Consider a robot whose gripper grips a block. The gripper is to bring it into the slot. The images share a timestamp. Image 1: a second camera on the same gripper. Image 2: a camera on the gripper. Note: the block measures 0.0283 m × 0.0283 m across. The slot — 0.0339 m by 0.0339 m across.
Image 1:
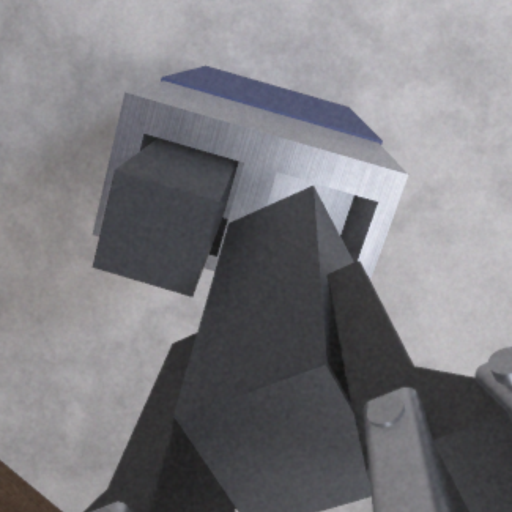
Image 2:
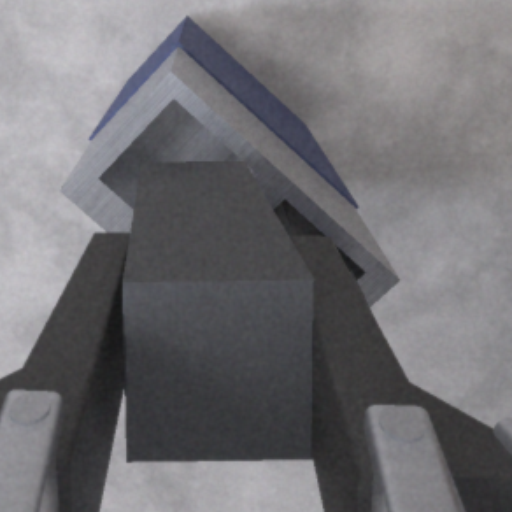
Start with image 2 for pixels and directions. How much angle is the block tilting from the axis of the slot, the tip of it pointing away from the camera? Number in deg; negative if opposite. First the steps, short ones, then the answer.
Tip at (193, 211)
50 mm back along its center line: (206, 294)
If it were straight, that would be at (188, 317)
The difference has a component of 23.1 px toward the camera
At about 4.73 px/mm, that's 23.1 / 4.73 = 4.9 mm
Its back end leans asin(4.9 / 50) = 6° that way, so its tip points away from the camera
=> 6
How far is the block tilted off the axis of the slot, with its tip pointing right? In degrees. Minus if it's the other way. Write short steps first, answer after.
Tip at (193, 211)
50 mm back along its center line: (206, 294)
If it were straight, that would be at (188, 317)
The difference has a component of 15.8 px right
At about 5.21 px/mm, that's 15.8 / 5.21 = 3.0 mm
Its back end leans asin(3.0 / 50) = 3° that way, so its tip points left
=> -3
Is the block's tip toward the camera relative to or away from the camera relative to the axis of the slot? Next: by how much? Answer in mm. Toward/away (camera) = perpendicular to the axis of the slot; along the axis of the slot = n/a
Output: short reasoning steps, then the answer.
Image 2: tip at (193, 211), slot at (177, 176)
Image 1: tip at (291, 242), slot at (311, 234)
Let g be the gap along the axis, d the offset away from image 2's camera, and s the offset to the right in image 2
s ≈ 5.4 mm
In image 2 it looks 8.9 mm out along the axis: 0.35 g + 0.94 d - 0.04 s = 8.9
In image 1 it looks 1.7 mm out along the axis: 0.35 g - 0.91 d + 0.22 s = 1.7
Solving: g = 13.6 mm, d = 4.7 mm
=> 4.7 mm away
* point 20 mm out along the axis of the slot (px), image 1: (315, 258)
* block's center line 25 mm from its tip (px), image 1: (290, 288)
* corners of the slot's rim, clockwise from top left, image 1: (276, 172), (378, 201), (345, 295), (248, 266)
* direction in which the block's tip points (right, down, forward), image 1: [0.10, -0.31, 0.94]
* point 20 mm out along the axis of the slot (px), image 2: (173, 203)
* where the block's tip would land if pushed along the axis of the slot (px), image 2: (194, 193)
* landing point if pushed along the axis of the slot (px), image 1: (291, 227)
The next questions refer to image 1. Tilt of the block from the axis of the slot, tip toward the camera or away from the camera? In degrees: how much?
6° toward
